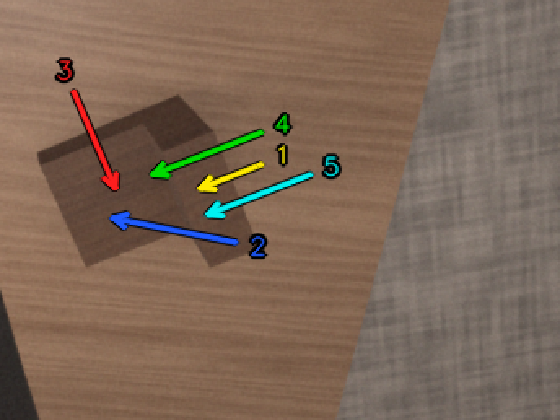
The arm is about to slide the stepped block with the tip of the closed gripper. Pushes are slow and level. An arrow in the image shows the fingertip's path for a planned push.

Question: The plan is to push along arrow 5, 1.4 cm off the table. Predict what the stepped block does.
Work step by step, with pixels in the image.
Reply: The push goes from [310, 174] to [208, 214].
In the image, it goes mostly left.
The center of mass is at [156, 182].
The push's line passes below the center of mass.
Pushing left, below the center of mass, turns it clockwise.
Answer: It slides, and turns clockwise by about 20° (seen from above).
